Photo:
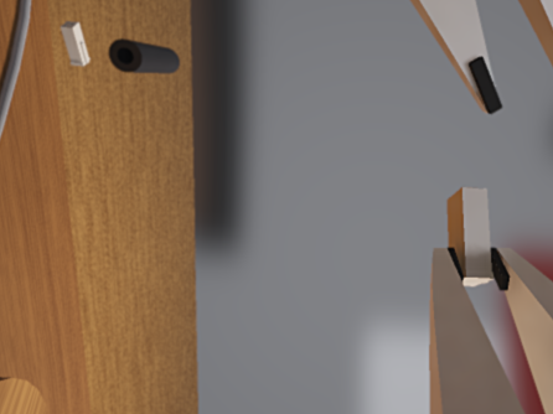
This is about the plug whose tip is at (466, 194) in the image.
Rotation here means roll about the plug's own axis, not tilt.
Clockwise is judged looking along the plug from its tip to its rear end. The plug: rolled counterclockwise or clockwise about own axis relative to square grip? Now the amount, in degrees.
Counterclockwise, 15°
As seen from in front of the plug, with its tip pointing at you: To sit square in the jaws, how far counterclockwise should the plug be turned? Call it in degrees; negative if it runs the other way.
-15
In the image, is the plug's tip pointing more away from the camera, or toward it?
Away
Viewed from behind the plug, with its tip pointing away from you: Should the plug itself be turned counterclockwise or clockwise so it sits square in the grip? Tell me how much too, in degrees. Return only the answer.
Counterclockwise, 15°
